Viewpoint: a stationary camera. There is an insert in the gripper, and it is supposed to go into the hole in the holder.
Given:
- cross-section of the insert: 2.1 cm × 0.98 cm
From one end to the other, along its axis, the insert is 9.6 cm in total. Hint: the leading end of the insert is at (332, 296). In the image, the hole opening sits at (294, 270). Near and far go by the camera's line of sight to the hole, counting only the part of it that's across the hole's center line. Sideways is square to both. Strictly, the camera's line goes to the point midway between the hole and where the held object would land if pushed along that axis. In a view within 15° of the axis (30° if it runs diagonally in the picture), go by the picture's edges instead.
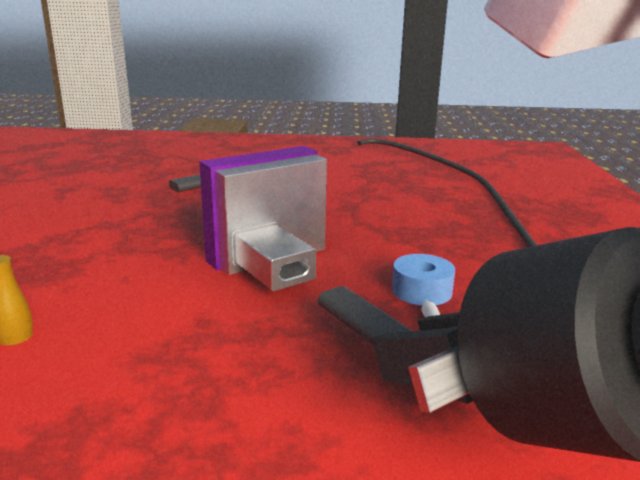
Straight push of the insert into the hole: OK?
Yes. It's lined up and straight, so guide it straight in.
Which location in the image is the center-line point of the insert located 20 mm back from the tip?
(353, 310)
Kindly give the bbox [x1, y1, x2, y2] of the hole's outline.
[279, 260, 308, 279]
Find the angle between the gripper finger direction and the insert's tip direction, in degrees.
30.1
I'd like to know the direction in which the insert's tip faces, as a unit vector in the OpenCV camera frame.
[-0.57, -0.33, 0.75]
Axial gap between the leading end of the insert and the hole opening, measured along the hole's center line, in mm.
41 mm
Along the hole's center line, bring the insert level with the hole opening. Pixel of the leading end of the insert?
(294, 269)
